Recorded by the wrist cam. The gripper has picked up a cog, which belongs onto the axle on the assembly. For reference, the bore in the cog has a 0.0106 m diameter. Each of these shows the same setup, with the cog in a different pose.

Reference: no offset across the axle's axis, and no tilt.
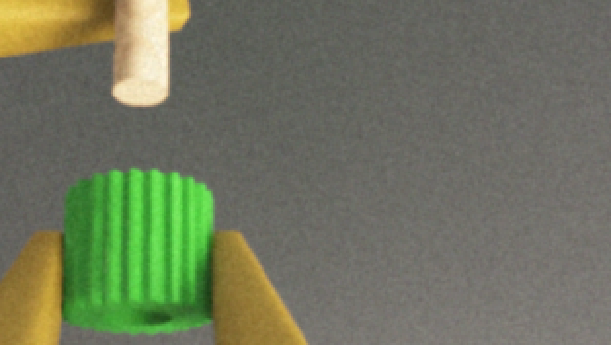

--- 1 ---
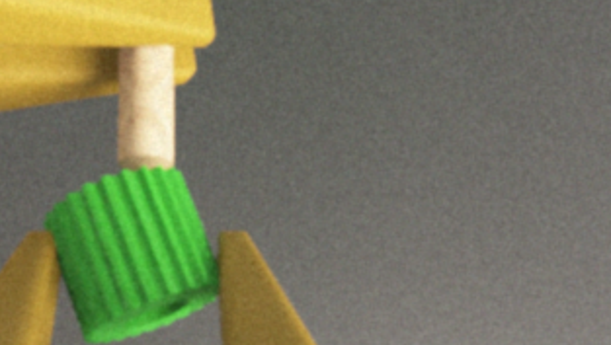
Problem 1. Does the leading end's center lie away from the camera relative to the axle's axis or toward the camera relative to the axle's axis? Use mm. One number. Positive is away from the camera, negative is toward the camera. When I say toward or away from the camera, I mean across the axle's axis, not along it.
-1.3
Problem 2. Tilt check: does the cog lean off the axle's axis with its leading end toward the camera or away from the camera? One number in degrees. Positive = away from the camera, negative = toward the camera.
4
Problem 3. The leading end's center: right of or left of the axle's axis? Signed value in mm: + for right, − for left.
-5.1

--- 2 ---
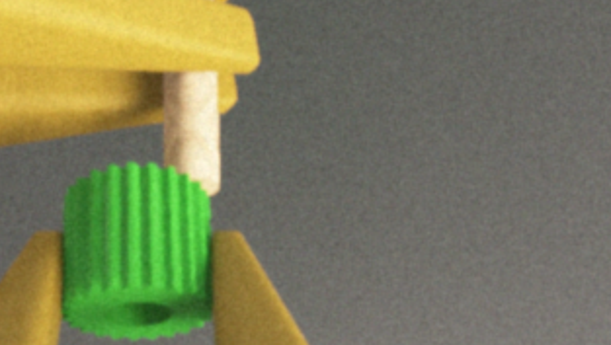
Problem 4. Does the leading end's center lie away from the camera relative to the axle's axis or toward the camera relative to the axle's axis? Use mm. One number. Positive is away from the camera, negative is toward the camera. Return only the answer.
-0.5
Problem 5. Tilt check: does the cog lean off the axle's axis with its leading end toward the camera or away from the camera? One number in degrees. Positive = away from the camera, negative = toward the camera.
7
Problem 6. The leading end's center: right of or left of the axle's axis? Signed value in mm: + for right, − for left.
-8.8

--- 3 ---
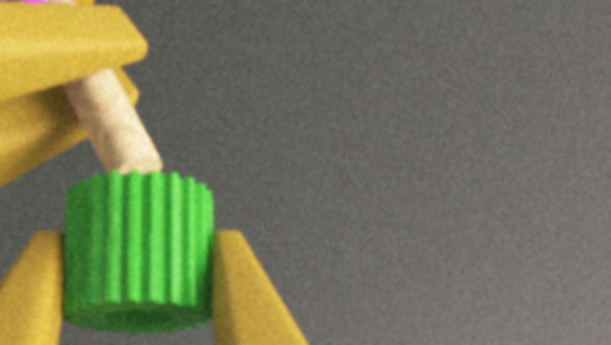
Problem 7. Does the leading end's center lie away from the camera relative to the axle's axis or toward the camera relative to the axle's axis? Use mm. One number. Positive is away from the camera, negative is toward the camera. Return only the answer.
-3.6
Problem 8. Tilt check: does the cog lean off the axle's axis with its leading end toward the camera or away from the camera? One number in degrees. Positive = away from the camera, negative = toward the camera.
-4
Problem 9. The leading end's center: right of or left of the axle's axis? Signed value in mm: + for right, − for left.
-1.5

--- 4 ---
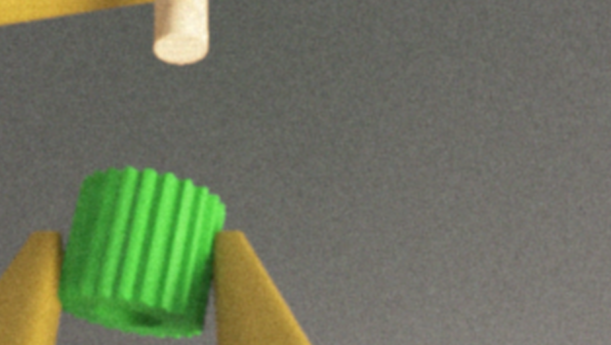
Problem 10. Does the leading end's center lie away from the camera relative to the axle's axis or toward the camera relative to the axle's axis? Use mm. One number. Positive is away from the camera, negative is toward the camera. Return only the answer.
-0.6
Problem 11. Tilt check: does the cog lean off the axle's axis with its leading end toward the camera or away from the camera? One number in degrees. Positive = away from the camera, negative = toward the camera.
0
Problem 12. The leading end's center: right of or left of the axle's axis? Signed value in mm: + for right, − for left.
-4.6

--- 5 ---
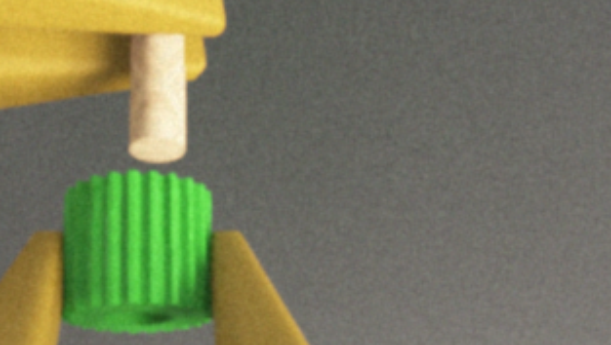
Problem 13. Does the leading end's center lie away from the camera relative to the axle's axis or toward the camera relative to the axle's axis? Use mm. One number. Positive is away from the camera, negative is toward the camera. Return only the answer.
0.2
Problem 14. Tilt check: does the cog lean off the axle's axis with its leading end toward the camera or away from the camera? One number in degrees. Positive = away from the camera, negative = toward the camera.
-2
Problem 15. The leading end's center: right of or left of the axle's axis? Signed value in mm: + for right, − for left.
-3.0

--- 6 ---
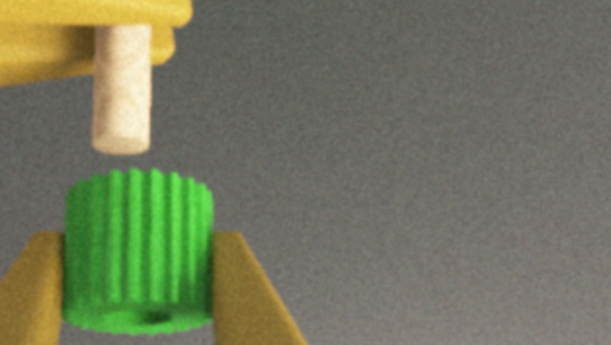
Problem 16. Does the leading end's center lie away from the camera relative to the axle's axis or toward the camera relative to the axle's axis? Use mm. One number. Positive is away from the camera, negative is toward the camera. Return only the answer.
0.2
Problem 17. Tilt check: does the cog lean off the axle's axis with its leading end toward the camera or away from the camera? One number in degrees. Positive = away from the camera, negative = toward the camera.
7
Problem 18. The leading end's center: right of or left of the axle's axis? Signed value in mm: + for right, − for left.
3.2

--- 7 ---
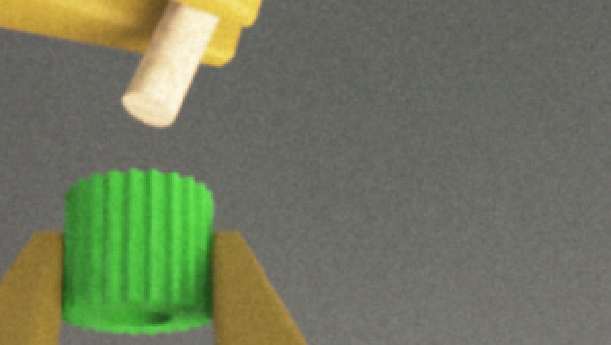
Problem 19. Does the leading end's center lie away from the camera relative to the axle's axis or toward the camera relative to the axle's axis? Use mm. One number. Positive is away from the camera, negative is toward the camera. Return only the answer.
-1.7
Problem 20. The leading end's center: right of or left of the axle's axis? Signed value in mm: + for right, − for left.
4.8
